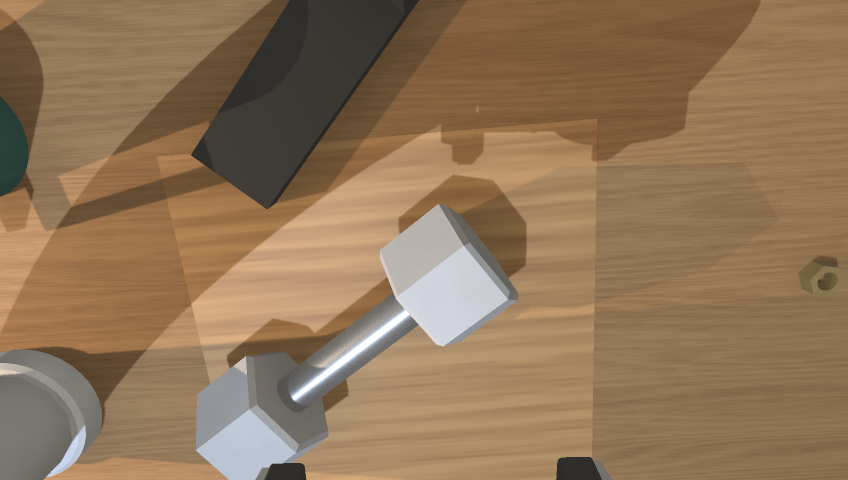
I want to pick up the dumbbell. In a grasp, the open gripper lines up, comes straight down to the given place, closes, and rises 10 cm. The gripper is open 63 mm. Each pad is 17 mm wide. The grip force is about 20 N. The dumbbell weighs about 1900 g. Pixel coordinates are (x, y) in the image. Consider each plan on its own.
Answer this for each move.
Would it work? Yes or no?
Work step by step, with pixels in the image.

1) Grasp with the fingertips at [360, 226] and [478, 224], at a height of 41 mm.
Way in: clear.
The fingers overlap it by 23 mm from their tips.
They meet a corner or a slope.
That's too steep for friction to hold.
Answer: No

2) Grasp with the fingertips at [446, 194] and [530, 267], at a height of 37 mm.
Way in: clear.
The fingers overlap it by 24 mm from their tips.
They meet a corner or a slope.
That's too steep for friction to hold.
Answer: No
